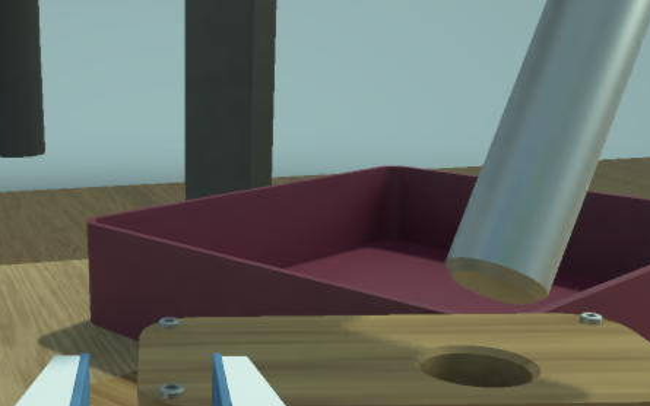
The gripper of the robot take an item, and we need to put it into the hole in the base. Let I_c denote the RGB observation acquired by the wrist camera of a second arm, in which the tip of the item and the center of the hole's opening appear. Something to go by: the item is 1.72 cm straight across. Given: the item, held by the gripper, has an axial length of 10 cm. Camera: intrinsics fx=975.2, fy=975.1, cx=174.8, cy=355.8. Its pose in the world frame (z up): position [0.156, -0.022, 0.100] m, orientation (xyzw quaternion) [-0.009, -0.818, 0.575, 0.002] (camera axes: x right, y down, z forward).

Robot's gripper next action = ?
Tilt the item's tail end 14 deg left and 31 deg towards the camera, pivoting on its bottom. Move the item 1.3 mm left and 1.2 mm towards the camera. Then push it straight in.
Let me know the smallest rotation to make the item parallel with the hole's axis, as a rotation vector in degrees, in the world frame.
[-24, 24, 0]
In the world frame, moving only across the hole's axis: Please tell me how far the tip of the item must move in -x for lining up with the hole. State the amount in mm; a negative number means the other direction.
-1.6
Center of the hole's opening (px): (476, 365)
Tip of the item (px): (492, 288)
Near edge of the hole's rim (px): (473, 384)
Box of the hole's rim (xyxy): [420, 347, 533, 384]
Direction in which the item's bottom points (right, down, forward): [-0.38, 0.92, -0.09]
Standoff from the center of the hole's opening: 13.3 mm
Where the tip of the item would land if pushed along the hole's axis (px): (484, 363)
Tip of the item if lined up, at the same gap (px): (483, 289)
